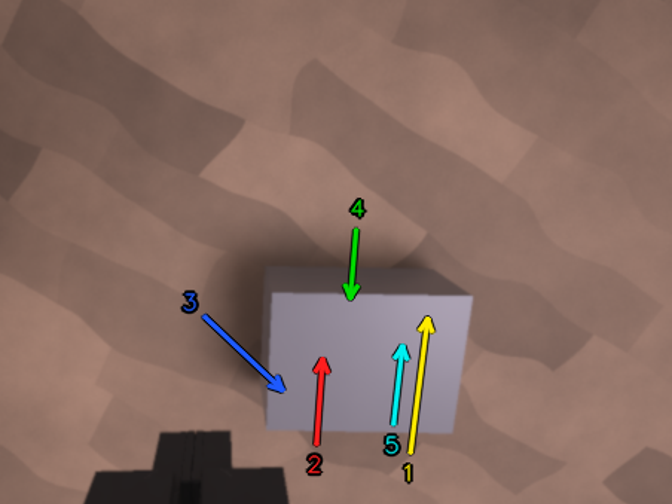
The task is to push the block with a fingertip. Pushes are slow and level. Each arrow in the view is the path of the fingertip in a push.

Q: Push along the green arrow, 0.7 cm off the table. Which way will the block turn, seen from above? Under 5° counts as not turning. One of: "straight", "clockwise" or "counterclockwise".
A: straight
